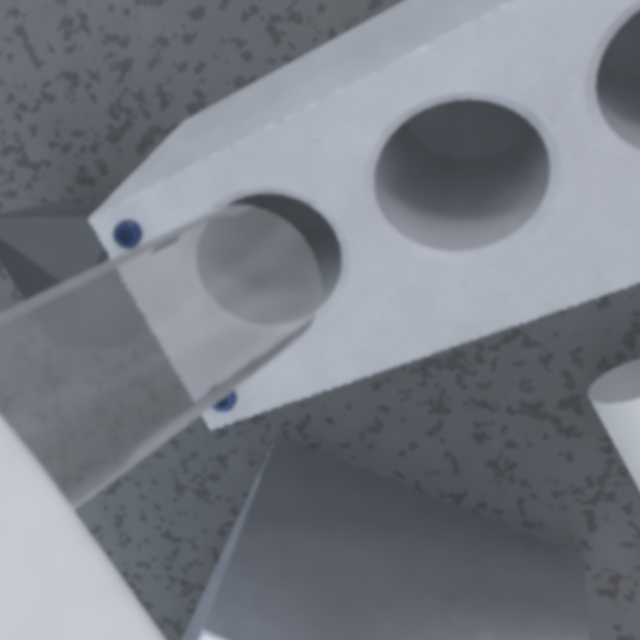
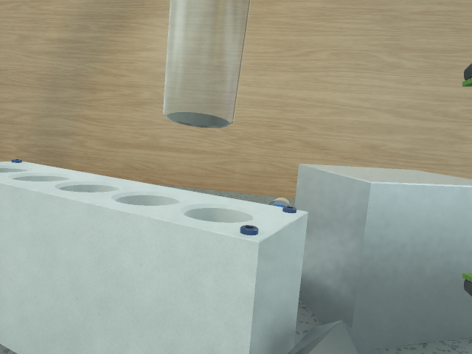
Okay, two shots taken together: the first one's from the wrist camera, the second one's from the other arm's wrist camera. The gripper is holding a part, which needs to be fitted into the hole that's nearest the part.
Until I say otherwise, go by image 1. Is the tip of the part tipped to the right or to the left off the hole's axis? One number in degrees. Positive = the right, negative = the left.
14
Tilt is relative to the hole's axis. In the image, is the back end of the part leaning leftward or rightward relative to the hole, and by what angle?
Leftward, 14°
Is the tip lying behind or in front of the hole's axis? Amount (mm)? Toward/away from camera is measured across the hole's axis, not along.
9.0 mm in front
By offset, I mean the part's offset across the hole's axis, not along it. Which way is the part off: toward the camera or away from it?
Toward the camera, 9.0 mm.
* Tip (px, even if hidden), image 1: [244, 281]
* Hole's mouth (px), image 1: [265, 263]
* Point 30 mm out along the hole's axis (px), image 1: [227, 334]
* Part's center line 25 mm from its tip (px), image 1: [159, 333]
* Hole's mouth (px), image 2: [219, 212]
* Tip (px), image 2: [198, 119]
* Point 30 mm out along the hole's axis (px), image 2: [225, 122]
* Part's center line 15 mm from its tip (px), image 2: [203, 70]
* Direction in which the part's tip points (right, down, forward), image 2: [-0.14, 0.92, 0.37]
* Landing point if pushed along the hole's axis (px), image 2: [192, 212]
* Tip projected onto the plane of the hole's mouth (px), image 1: [282, 213]
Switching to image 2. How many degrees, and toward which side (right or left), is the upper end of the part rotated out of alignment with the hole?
3° to the right
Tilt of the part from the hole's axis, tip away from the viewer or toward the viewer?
Away
